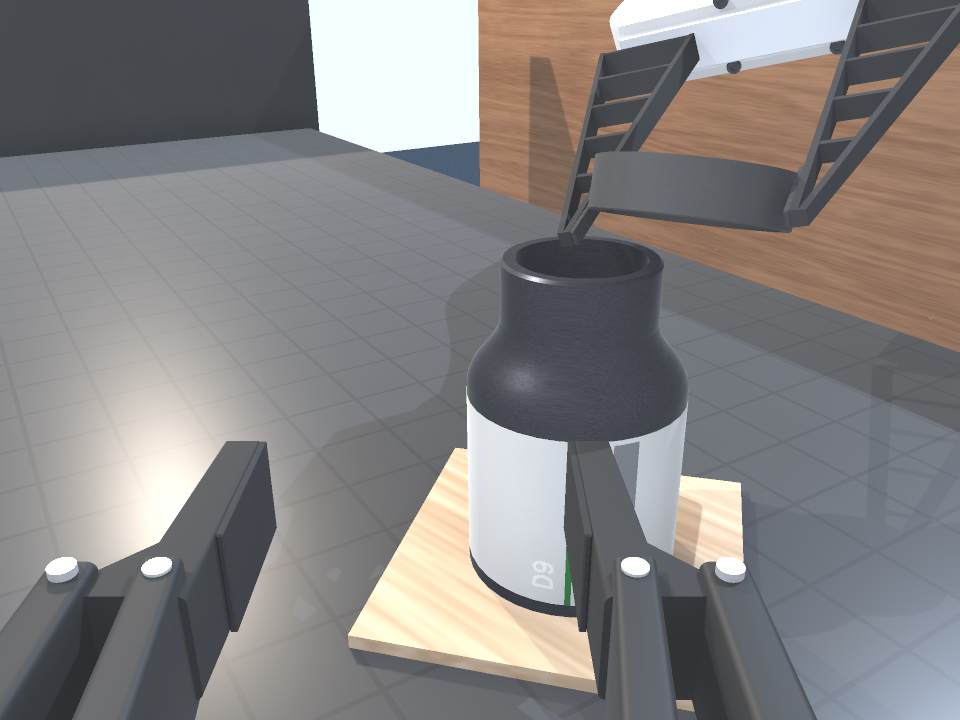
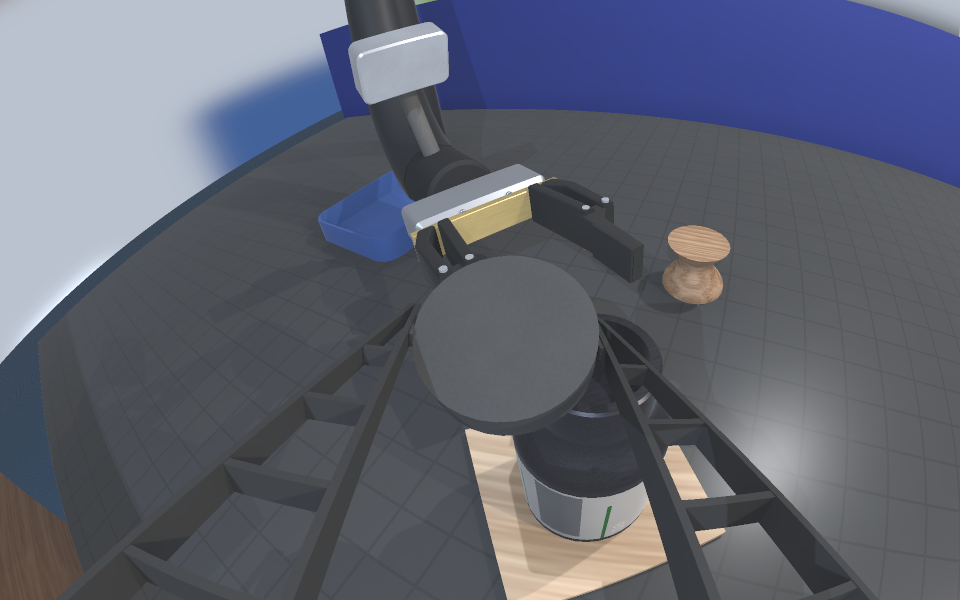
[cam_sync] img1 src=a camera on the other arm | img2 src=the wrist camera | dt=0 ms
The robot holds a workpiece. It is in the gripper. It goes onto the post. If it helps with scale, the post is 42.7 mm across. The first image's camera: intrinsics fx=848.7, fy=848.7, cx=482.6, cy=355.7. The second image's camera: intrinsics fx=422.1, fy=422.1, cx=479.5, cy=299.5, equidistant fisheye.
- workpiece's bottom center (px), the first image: x=687, y=220
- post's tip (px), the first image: x=581, y=257
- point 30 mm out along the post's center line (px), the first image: x=585, y=140
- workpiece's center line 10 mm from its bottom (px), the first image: x=693, y=179
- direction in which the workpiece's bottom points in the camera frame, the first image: [-0.12, 0.98, 0.15]
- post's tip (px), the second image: x=595, y=358
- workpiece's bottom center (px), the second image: x=509, y=352
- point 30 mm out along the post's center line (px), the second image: x=597, y=282
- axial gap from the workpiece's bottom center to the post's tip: 11.8 mm
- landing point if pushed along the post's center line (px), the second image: x=513, y=378
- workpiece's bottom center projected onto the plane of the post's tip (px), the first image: x=683, y=266

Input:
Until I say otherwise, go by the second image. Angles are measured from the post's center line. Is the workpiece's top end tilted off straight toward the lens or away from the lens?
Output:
Toward the lens, 16.5 degrees.

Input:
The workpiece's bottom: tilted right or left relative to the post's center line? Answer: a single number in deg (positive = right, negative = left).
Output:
-1.1

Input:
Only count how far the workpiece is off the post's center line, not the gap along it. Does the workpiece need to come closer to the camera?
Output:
No.

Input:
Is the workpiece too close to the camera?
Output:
Yes.

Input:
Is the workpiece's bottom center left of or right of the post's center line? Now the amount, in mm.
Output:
25.6 mm left

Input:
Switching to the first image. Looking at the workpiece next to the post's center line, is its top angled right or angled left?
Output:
right

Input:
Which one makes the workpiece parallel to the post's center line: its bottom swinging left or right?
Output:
right
